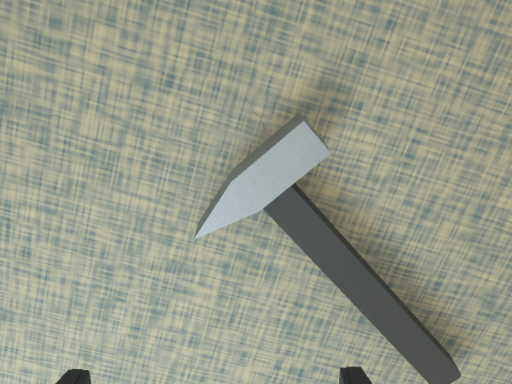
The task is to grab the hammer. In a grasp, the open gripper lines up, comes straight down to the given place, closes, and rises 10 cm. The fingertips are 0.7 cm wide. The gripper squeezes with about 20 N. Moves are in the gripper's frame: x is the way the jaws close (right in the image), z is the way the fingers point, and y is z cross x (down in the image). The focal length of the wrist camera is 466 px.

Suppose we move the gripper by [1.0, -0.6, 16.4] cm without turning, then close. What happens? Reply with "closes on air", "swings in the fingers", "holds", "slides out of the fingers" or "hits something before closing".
hits something before closing

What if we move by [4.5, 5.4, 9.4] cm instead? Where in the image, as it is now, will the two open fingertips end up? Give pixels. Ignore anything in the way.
[265, 324] and [393, 323]
